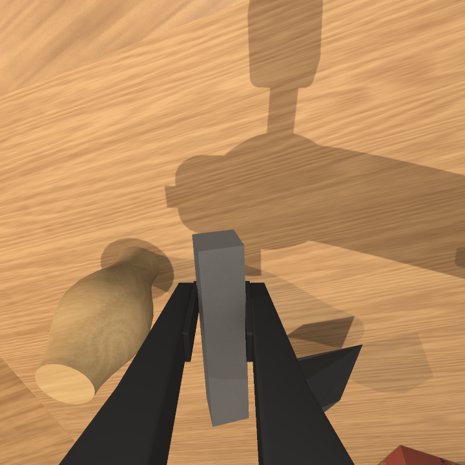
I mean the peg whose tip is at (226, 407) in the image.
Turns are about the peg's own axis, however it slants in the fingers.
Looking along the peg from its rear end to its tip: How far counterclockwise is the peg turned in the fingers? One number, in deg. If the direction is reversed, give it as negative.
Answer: 14
